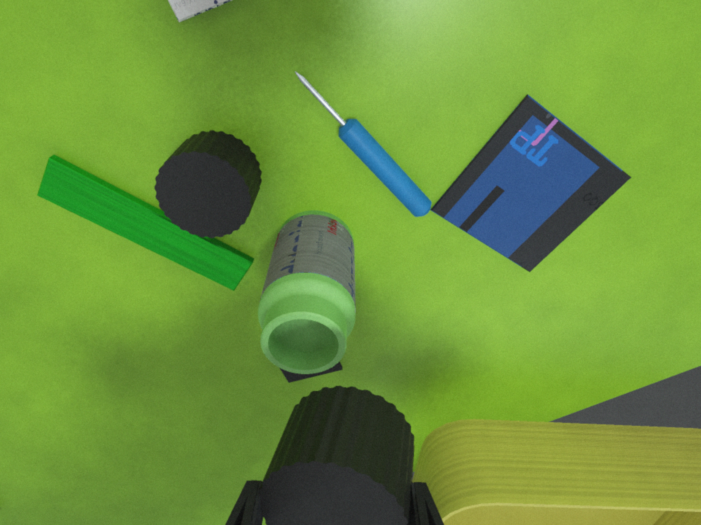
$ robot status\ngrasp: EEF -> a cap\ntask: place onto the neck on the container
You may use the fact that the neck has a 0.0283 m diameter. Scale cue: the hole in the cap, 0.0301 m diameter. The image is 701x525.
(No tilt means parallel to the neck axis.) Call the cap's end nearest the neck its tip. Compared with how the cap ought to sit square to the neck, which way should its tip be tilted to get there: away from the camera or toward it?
Toward it
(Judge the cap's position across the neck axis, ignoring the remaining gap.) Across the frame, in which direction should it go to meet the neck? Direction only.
left
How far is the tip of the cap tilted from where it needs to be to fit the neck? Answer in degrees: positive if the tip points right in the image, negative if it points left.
+12°
